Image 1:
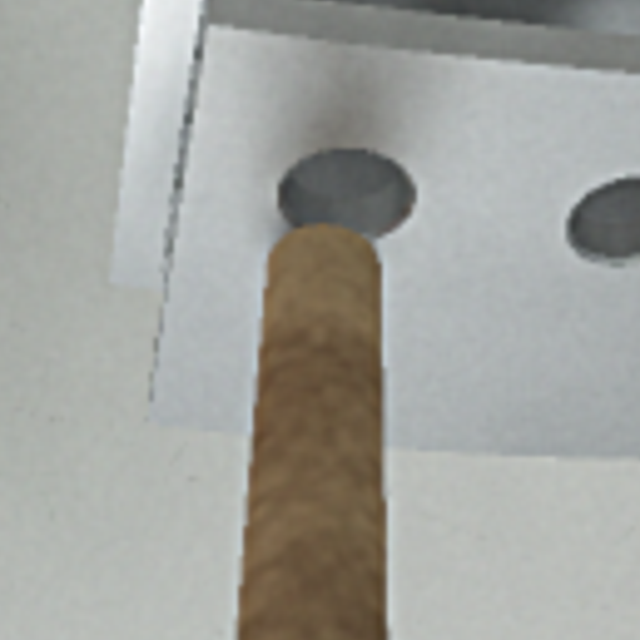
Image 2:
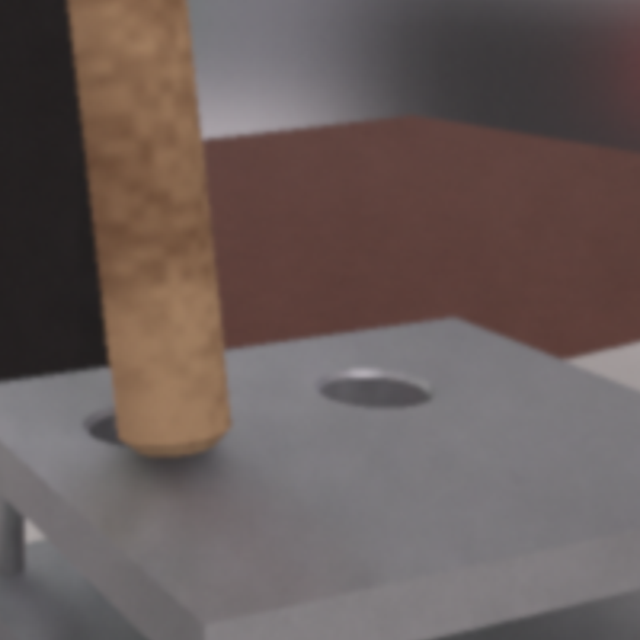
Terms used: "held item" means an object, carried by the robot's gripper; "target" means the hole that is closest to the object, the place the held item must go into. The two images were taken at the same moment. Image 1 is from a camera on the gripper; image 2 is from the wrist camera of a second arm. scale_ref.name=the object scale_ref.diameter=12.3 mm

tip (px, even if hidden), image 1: (323,259)
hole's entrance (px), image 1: (346,197)
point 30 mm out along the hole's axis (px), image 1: (352,425)
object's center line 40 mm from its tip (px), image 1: (315,532)
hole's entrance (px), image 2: (146,425)
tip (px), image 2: (176,445)
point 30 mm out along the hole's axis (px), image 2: (148,166)
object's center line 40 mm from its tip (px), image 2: (135,75)
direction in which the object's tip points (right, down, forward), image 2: [0.12, 0.98, 0.13]
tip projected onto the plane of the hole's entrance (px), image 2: (176,452)
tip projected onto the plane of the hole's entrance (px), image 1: (323,253)

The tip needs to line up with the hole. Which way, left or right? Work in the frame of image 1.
right

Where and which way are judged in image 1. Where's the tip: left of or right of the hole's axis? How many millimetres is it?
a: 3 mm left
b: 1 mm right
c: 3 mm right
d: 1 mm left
a

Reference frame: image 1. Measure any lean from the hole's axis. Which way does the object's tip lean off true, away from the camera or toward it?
Away

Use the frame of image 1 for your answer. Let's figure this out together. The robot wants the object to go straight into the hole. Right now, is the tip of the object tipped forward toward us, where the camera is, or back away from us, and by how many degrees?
Back away from us, 9.4 degrees.

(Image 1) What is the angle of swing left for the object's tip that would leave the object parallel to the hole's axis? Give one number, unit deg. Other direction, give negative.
+1.3

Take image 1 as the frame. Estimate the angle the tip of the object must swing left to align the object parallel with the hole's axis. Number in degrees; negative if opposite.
+1.3

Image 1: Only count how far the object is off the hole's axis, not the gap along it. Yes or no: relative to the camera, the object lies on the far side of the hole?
Yes

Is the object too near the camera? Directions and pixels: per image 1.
No
